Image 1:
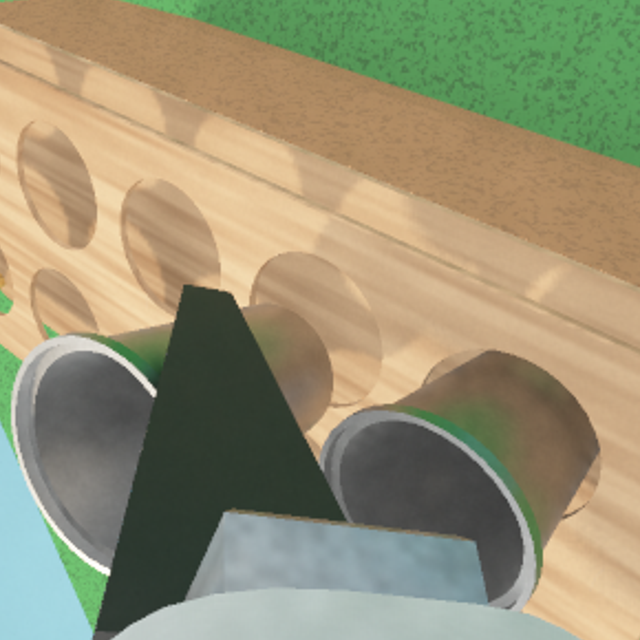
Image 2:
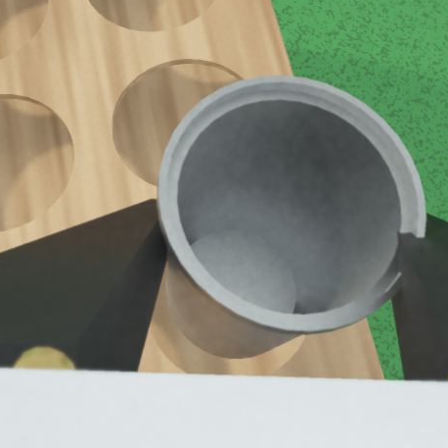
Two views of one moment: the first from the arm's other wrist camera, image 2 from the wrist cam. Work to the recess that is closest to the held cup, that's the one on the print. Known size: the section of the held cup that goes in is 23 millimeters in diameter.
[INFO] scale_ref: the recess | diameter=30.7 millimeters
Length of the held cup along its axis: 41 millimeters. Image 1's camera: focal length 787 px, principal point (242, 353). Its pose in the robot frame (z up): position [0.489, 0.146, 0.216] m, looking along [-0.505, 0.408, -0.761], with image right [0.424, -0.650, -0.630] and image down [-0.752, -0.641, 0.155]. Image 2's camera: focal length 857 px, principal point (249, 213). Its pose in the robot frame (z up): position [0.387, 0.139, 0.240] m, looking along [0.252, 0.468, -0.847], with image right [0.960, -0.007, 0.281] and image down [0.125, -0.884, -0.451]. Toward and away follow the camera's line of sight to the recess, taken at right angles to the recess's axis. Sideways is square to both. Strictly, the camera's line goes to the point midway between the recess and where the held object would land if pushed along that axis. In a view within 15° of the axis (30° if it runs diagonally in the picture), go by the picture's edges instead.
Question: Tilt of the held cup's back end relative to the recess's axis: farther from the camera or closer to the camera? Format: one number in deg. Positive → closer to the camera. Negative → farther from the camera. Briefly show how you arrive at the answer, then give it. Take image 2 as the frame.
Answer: Leading end at (234, 290)
30 mm back along its center line: (275, 227)
If it were straight, that would be at (232, 218)
The difference has a component of 8.8 px closer to the camera
At about 6.78 px/mm, that's 8.8 / 6.78 = 1.3 mm
Its back end leans asin(1.3 / 30) = 2° that way, so its leading end points farther from the camera
So: 2
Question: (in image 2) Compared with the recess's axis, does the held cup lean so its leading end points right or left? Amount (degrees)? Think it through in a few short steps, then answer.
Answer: Leading end at (234, 290)
30 mm back along its center line: (275, 227)
If it were straight, that would be at (232, 218)
The difference has a component of 42.8 px right
At about 7.37 px/mm, that's 42.8 / 7.37 = 5.8 mm
Its back end leans asin(5.8 / 30) = 11° that way, so its leading end points left
So: 11° left
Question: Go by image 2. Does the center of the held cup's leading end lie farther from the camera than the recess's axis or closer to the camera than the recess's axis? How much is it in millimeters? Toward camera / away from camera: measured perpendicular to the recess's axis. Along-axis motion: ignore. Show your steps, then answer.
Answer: Image 2: leading end at (234, 290), recess at (229, 300)
Image 1: leading end at (274, 369), recess at (311, 332)
Let g be the gap along the axis, d the offset away from image 2's camera, and s the offset to the right in image 2
s ≈ 0.8 mm
In image 2 it looks 1.6 mm out along the axis: 0.32 g + 0.95 d - 0.01 s = 1.6
In image 1 it looks 8.7 mm out along the axis: 0.73 g + 0.32 d - 0.6 s = 8.7
Solving: g = 13.9 mm, d = -3.0 mm
So: 3.0 mm closer
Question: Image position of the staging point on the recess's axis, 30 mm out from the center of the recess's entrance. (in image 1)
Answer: (193, 403)
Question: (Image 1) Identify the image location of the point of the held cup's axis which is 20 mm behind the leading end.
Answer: (199, 408)
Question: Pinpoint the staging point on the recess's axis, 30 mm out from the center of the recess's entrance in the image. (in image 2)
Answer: (227, 238)
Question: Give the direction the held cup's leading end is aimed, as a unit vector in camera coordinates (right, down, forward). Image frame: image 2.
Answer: [-0.20, 0.37, 0.91]
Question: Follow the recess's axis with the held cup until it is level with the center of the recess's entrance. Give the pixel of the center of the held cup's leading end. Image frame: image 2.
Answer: (234, 315)
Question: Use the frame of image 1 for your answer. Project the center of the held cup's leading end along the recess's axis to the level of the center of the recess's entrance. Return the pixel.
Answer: (324, 338)
